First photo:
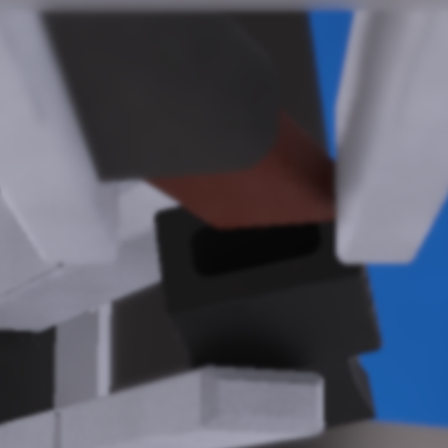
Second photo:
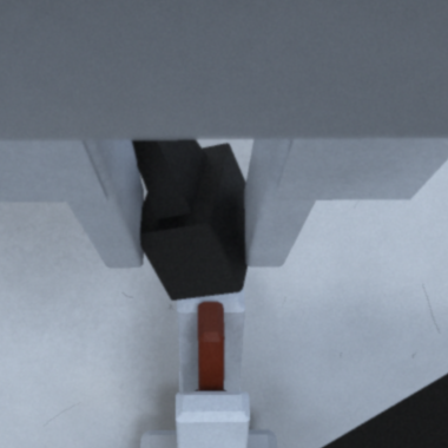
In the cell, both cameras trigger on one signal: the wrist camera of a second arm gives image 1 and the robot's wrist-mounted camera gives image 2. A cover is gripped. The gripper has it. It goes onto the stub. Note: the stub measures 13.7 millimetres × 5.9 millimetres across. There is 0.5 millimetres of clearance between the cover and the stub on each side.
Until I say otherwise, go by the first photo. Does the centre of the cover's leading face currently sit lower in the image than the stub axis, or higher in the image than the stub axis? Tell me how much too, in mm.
higher, 0.9 mm
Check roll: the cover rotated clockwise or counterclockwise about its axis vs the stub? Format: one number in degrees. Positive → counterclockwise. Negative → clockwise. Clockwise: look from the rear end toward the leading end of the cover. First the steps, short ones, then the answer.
Across its leading end, its midline runs from (158, 262) to (353, 219)
Matched to the stub, that would run from (158, 243) to (354, 238)
So it's rolled about 13° clockwise
So: -13
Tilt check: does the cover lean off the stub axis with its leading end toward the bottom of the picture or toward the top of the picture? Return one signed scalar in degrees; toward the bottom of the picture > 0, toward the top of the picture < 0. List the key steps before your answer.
Leading end at (255, 241)
30 mm back along its center line: (299, 365)
If it were straight, that would be at (324, 285)
The difference has a component of 81.3 px toward the bottom of the picture
At about 7.69 px/mm, that's 81.3 / 7.69 = 10.6 mm
Its rear end leans asin(10.6 / 30) = 21° that way, so its leading end points toward the top of the picture
So: -21
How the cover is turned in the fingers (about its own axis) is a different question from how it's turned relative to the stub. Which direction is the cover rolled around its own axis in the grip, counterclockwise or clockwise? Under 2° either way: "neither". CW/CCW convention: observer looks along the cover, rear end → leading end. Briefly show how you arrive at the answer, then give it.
Across its leading end, its midline runs from (158, 262) to (353, 219)
Square in the fingers, that would run from (158, 245) to (354, 236)
So it's rolled about 12° clockwise
So: clockwise
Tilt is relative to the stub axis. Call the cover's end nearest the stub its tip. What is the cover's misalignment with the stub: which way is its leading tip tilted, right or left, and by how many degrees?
Right, 5 degrees
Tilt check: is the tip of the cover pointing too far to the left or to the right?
right
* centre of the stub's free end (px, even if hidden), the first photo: (279, 197)
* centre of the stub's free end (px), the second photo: (211, 316)
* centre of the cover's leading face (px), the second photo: (216, 255)
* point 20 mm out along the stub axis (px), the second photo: (211, 240)
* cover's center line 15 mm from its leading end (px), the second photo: (187, 197)
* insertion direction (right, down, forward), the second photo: [0.00, 0.81, 0.58]
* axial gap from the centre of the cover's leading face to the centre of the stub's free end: 23.2 mm
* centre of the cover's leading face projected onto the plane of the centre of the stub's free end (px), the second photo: (215, 345)
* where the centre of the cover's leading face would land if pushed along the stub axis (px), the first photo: (185, 196)
